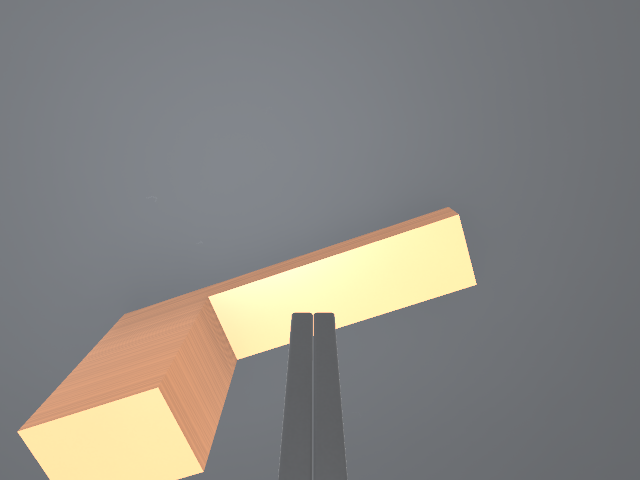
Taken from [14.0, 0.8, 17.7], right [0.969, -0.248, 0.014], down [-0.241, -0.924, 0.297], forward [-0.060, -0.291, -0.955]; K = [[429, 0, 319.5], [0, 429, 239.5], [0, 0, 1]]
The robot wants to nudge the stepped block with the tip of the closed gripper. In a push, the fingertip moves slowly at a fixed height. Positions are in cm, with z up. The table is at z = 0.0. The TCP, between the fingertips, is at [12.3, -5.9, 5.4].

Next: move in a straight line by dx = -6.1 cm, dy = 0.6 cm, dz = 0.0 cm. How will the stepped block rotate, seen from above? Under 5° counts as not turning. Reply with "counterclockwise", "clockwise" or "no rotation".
counterclockwise

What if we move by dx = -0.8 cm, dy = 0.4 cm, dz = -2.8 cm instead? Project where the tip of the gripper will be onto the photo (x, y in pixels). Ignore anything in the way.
[291, 291]

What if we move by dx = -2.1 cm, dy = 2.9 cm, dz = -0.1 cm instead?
[223, 265]
